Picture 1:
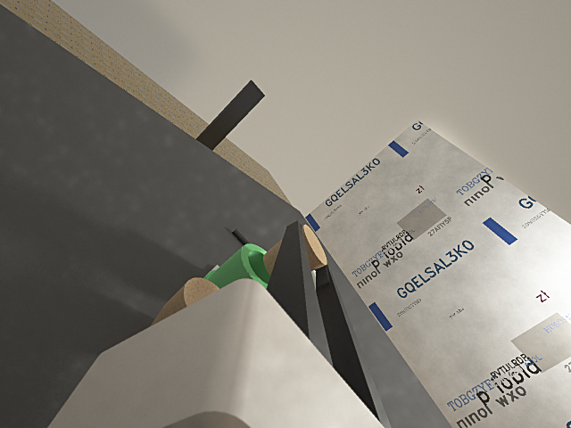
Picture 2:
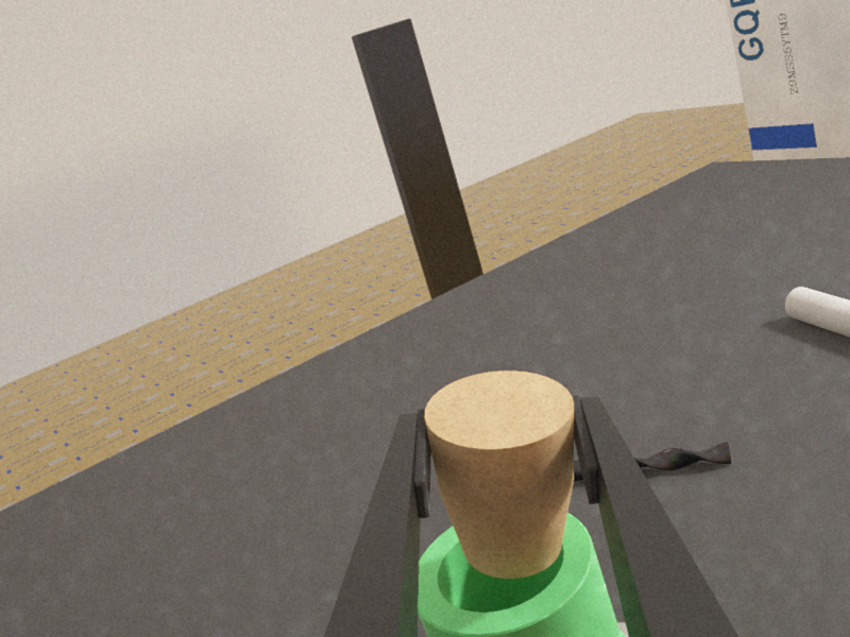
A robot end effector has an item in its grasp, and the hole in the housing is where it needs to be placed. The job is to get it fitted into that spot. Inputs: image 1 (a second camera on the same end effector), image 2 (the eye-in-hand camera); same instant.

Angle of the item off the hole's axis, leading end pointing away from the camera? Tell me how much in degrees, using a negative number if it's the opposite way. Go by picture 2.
2

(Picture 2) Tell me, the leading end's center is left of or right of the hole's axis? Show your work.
Leading end at x=512, y=544, hole at x=499, y=563
Gap along the axis ≈ 4.3 mm
Pushed straight in, it lands at x=517, y=559
Its miss has a component of 17.8 px right
Scale that way ≈ 4.39 px/mm
Offset = 17.8 / 4.39 = 4.1 mm
=> Right

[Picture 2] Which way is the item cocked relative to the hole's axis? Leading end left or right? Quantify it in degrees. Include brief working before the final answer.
Leading end at x=512, y=544
30 mm back along its center line: x=500, y=432
If it were straight, that would be at x=473, y=436
The difference has a component of 27.0 px right
At about 4.71 px/mm, that's 27.0 / 4.71 = 5.7 mm
Its rear end leans asin(5.7 / 30) = 11° that way, so its leading end points left
=> 11° left

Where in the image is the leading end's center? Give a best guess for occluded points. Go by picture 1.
x=272, y=267

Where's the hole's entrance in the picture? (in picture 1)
x=263, y=267

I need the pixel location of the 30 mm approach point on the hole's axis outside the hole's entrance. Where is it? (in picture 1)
x=293, y=242

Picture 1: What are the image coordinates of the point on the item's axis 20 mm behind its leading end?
x=295, y=254

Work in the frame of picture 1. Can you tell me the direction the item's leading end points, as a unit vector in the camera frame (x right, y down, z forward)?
[-0.84, 0.49, 0.25]

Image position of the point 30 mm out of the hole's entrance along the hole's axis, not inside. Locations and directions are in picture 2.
x=460, y=457

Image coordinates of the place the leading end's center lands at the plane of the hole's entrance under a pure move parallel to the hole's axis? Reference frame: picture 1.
x=267, y=270

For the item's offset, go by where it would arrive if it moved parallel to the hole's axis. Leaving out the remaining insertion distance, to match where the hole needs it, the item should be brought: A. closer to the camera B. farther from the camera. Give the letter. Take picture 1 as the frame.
A

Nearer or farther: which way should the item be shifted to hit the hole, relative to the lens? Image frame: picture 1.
Nearer

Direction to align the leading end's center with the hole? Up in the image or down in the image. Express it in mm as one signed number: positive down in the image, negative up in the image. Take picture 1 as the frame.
-3.8

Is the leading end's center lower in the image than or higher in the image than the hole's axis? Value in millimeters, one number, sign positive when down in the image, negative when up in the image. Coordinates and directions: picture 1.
3.8
